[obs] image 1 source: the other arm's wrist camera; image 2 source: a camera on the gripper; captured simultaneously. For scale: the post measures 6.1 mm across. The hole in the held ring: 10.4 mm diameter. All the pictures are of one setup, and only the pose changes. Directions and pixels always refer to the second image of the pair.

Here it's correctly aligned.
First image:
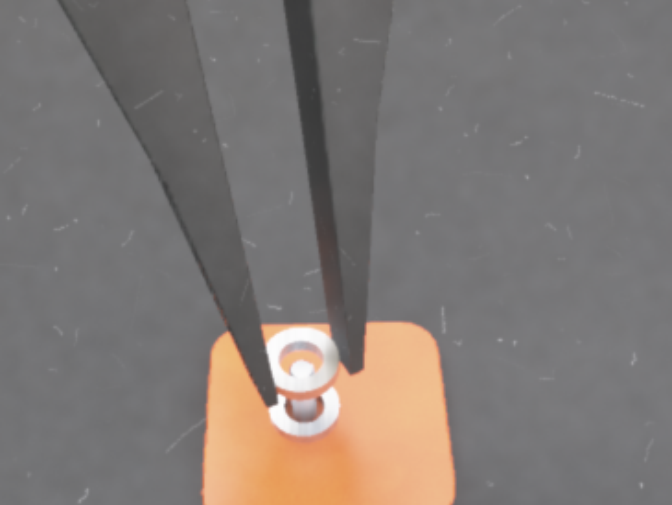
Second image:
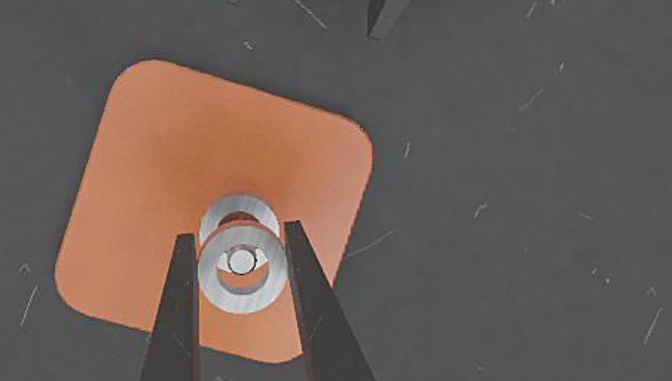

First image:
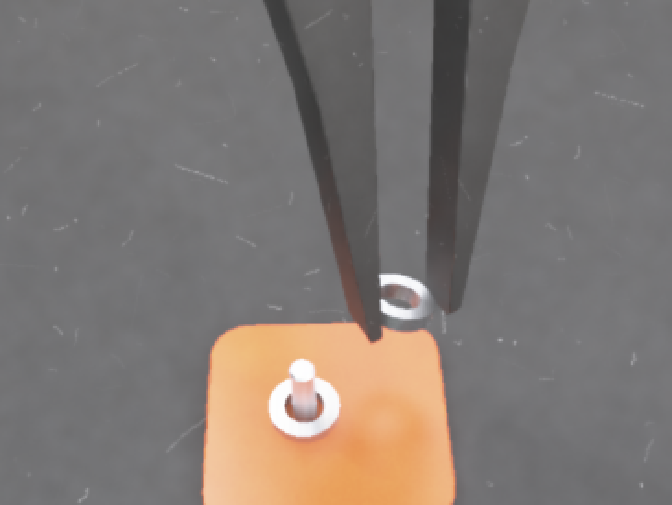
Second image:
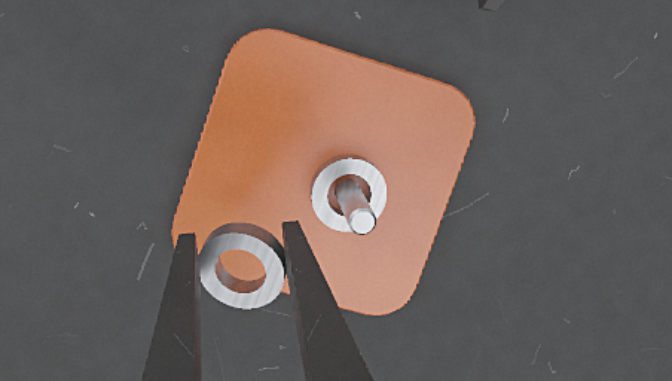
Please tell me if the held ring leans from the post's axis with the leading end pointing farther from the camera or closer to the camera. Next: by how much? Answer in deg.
closer, 7°

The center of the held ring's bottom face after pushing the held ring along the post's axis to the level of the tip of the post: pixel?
[243, 247]

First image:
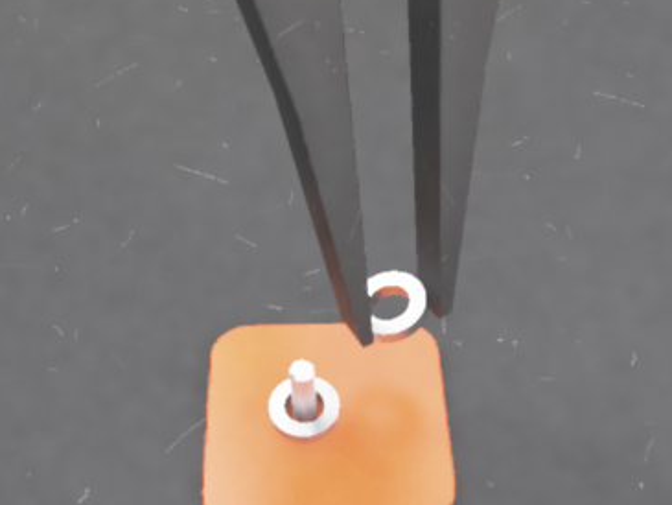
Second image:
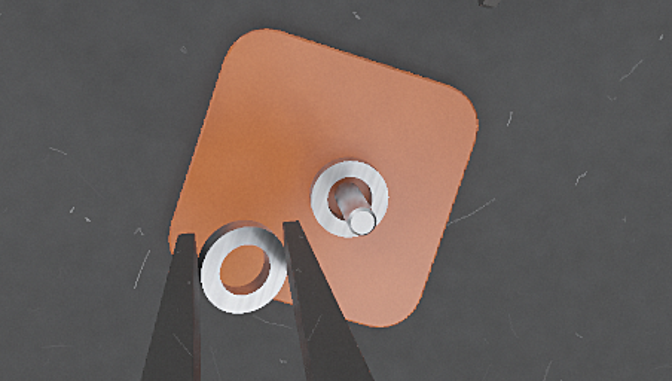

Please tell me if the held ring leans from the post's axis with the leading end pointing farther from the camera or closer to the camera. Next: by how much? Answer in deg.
closer, 6°

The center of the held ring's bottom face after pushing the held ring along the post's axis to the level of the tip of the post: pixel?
[239, 257]

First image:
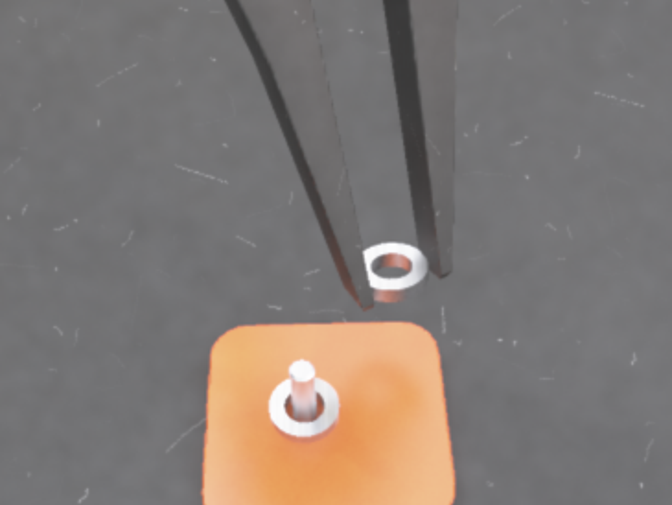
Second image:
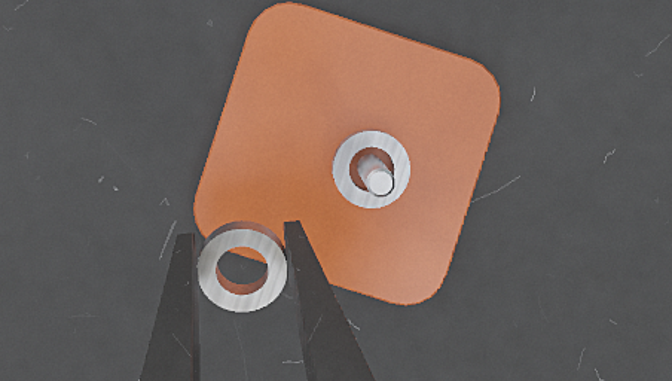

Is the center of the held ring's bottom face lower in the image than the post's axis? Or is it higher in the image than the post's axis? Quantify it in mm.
lower, 15 mm

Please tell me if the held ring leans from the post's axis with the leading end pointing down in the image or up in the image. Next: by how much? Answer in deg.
up, 11°

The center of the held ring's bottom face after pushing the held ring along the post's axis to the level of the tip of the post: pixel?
[243, 254]

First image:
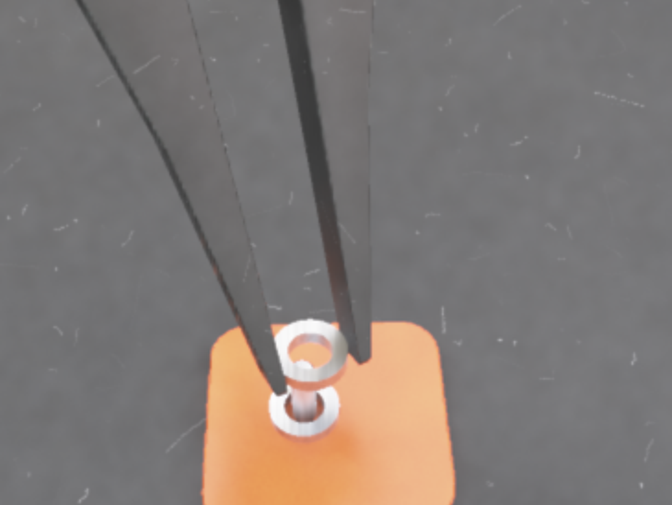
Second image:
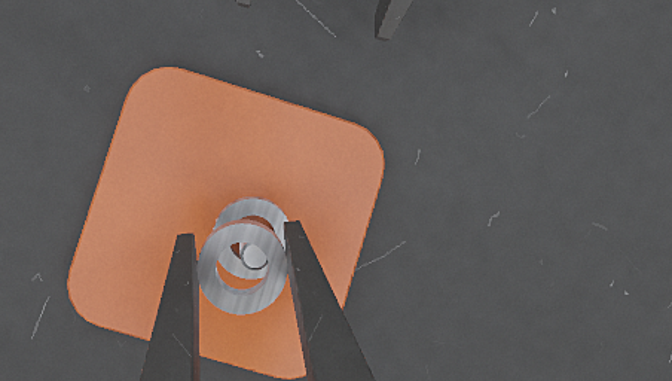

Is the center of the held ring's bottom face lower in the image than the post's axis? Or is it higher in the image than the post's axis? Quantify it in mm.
lower, 1 mm

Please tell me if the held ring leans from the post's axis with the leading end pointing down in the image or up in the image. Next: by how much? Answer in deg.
up, 1°

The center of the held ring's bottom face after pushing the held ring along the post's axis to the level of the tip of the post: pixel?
[242, 262]

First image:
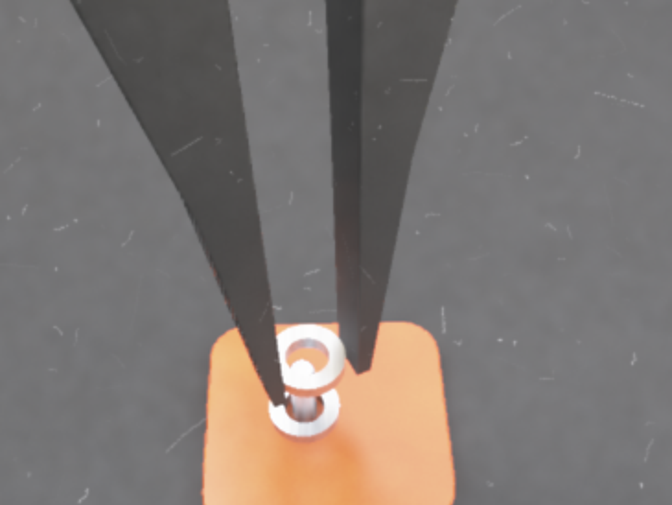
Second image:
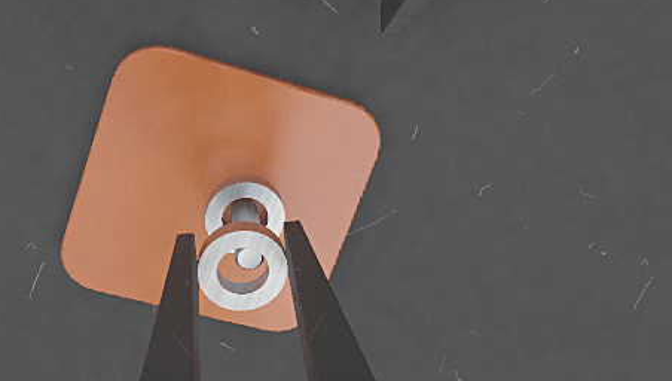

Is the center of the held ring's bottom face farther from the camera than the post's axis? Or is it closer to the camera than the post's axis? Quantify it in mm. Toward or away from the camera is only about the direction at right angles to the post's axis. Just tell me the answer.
0 mm

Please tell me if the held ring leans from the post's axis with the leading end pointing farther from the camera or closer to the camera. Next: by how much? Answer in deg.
0°

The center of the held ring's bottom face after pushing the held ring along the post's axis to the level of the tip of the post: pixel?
[241, 259]
